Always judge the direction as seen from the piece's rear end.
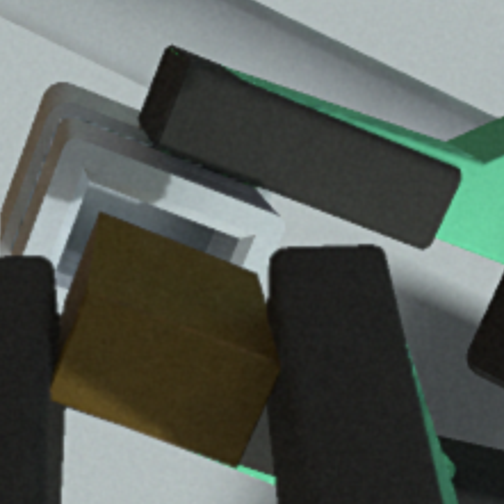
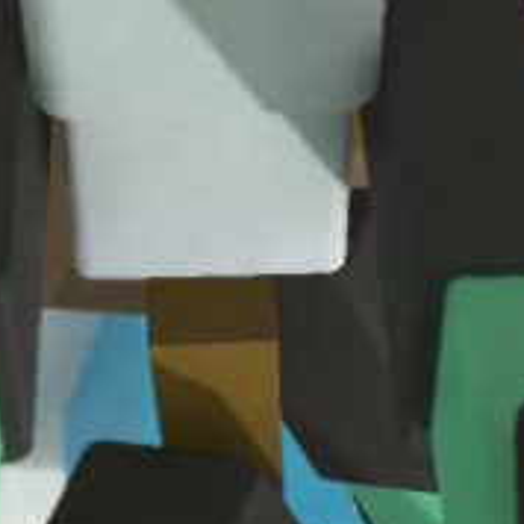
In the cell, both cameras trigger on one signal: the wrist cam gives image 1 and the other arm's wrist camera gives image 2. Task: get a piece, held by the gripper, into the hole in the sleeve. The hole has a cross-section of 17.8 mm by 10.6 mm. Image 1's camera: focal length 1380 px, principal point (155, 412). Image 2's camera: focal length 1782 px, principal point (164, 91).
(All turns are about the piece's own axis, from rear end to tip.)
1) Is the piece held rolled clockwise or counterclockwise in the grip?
Clockwise

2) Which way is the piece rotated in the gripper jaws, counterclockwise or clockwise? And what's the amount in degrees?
Clockwise, 24°
